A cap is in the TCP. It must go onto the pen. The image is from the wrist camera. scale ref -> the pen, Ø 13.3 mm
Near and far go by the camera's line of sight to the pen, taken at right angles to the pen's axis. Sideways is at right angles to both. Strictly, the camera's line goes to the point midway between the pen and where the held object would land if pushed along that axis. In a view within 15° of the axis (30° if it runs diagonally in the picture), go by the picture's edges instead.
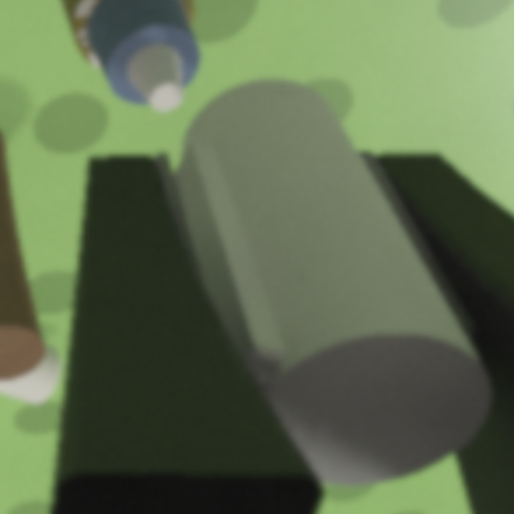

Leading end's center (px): (258, 145)
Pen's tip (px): (167, 97)
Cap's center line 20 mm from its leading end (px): (306, 257)
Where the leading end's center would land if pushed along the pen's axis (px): (224, 79)
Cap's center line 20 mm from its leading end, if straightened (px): (327, 276)
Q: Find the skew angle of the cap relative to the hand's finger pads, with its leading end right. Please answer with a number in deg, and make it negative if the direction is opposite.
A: 1
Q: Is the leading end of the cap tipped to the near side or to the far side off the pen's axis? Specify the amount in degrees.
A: 10° to the far side
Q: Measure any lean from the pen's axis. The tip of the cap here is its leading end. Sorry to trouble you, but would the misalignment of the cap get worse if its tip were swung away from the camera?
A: Yes
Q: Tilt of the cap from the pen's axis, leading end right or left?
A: Right
